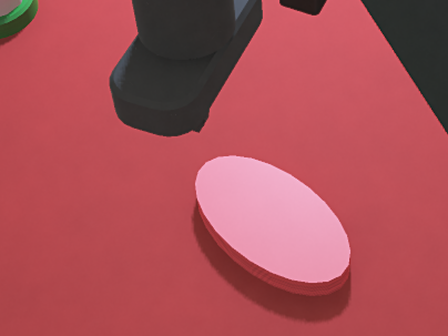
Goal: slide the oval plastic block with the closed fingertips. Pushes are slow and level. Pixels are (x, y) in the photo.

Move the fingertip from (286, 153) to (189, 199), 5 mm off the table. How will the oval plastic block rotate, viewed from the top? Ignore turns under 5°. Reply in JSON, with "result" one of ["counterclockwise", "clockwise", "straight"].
{"result": "counterclockwise"}
